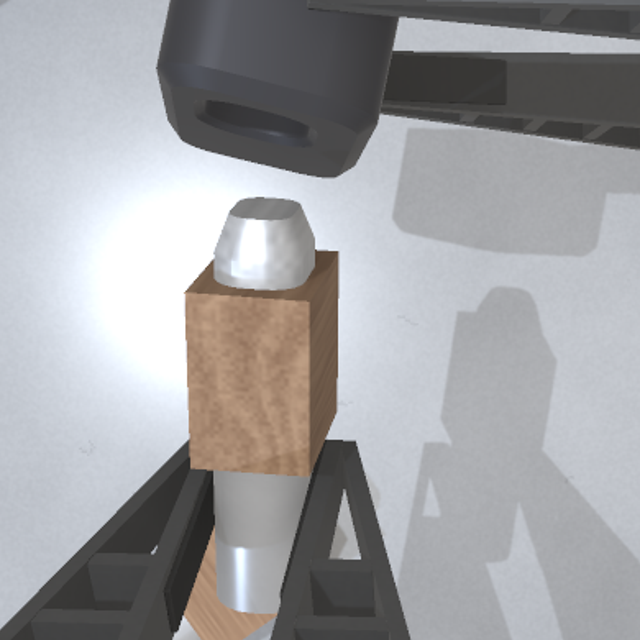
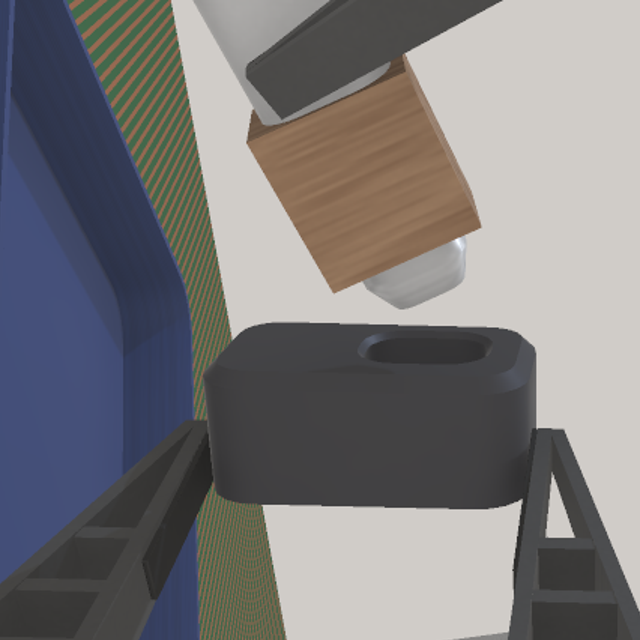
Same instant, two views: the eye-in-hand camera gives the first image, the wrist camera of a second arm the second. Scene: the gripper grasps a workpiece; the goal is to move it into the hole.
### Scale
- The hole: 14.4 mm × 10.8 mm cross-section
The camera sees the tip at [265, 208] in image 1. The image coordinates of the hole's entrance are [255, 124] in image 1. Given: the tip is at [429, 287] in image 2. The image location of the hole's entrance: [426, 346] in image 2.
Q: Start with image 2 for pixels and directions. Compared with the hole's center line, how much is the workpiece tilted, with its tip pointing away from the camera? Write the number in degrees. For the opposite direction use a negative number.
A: 8

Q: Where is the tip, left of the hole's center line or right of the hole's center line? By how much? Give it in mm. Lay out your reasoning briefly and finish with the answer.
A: Tip at [429, 287], hole at [426, 346]
Gap along the axis ≈ 8.2 mm
Pushed straight in, it lands at [432, 353]
Its miss has a component of 5.9 px right
Scale that way ≈ 8.47 px/mm
Offset = 5.9 / 8.47 = 0.7 mm
Answer: right, 0.7 mm

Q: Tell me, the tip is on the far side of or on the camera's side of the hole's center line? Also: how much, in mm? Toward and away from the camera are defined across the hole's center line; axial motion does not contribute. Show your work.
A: Image 2: tip at [429, 287], hole at [426, 346]
Image 1: tip at [265, 208], hole at [255, 124]
Let g be the gap along the axis, d the offset away from image 2's camera, and s the offset to the right in image 2
s ≈ 0.7 mm
In image 2 it looks 6.8 mm out along the axis: 0.95 g + 0.32 d = 6.8
In image 1 it looks 2.5 mm across the axis (right is positive): -0.98 d - 0.18 s = 2.5
Solving: g = 8.1 mm, d = -2.7 mm
Answer: camera's side, 2.7 mm

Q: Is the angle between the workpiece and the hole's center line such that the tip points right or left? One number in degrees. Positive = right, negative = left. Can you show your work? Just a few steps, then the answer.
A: Tip at [429, 287]
30 mm back along its center line: [304, 49]
If it were straight, that would be at [420, 19]
The difference has a component of 116.1 px left
At about 9.64 px/mm, that's 116.1 / 9.64 = 12.0 mm
Its tail end leans asin(12.0 / 30) = 24° that way, so its tip points right
Answer: 24

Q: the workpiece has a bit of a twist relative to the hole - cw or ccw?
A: ccw

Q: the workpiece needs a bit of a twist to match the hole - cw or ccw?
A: cw

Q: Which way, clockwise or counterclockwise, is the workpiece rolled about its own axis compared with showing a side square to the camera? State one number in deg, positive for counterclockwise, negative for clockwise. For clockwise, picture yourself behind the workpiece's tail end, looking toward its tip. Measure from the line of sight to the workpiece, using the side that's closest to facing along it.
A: -7

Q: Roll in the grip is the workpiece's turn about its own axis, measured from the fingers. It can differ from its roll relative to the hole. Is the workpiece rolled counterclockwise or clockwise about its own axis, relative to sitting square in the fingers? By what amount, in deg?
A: 0°
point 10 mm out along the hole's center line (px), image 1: [236, 221]
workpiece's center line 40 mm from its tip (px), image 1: [269, 559]
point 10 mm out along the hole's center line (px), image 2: [422, 266]
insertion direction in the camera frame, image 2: [-0.03, 0.93, 0.37]
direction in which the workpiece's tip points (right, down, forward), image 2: [0.35, 0.78, 0.52]
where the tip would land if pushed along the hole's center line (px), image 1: [281, 129]

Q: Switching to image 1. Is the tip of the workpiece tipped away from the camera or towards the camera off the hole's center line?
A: towards
